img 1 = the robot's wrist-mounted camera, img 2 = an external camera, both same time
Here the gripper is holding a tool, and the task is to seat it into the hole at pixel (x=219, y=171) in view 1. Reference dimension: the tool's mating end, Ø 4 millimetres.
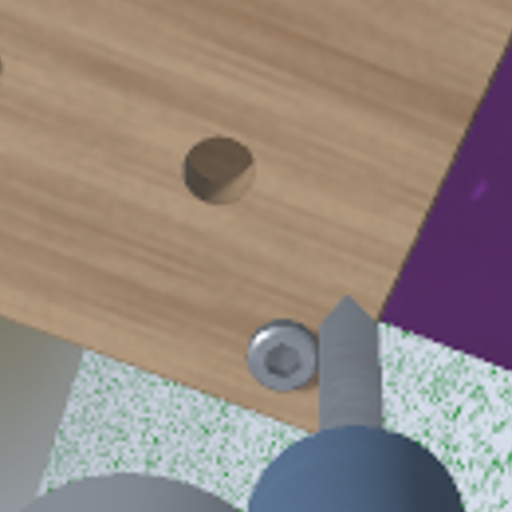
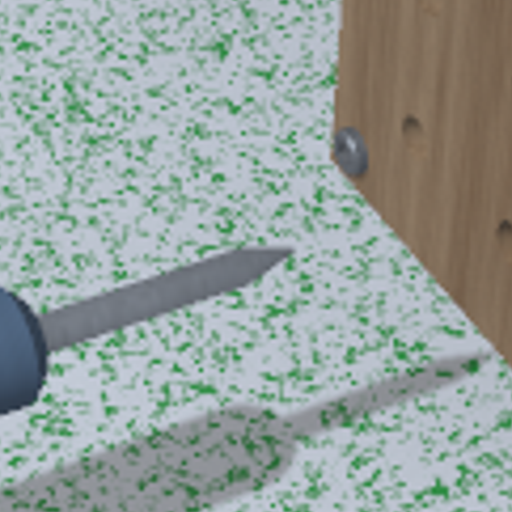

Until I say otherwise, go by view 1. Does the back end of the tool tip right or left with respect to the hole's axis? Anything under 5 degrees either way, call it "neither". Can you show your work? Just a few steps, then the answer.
Tip at (347, 299)
20 mm back along its center line: (352, 432)
If it were straight, that would be at (352, 436)
The difference has a component of 0.2 px left
At about 16.58 px/mm, that's 0.2 / 16.58 = 0.0 mm
Its back end leans asin(0.0 / 20) = 0° that way
=> neither
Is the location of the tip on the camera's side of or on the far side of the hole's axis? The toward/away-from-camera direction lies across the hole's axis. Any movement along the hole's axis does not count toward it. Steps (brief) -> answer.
View 1: tip at (347, 299), hole at (219, 171)
View 2: tip at (292, 249), hole at (415, 139)
Let g be the gap along the axis, d the offset away from view 1's camera, and s the offset to the right in view 1
s ≈ 8.8 mm
In view 1 it looks 7.9 mm out along the axis: 0.37 g + 0.93 d - 0.05 s = 7.9
In view 2 it looks 15.5 mm out along the axis: 0.9 g + 0.41 d + 0.16 s = 15.5
Solving: g = 14.1 mm, d = 3.3 mm
=> Far side
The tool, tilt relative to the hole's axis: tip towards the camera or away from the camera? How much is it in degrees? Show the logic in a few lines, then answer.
Tip at (347, 299)
20 mm back along its center line: (352, 432)
If it were straight, that would be at (352, 436)
The difference has a component of 3.9 px towards the camera
At about 14.8 px/mm, that's 3.9 / 14.8 = 0.3 mm
Its back end leans asin(0.3 / 20) = 1° that way, so its tip points away from the camera
=> 1 degree away
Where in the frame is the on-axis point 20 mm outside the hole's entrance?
(212, 288)
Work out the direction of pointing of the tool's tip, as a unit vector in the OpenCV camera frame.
[-0.02, -0.45, 0.89]
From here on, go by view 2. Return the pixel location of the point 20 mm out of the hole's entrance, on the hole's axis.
(245, 194)
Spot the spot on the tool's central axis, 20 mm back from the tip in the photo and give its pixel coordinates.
(119, 308)
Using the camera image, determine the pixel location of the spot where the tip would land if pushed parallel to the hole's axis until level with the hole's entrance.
(410, 210)
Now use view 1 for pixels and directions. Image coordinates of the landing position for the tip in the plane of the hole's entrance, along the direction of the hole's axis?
(344, 216)
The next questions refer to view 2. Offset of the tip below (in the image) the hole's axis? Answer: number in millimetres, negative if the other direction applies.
6.9
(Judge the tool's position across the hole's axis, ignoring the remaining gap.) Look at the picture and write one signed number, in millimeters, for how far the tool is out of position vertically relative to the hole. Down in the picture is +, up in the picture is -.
+6.9 mm
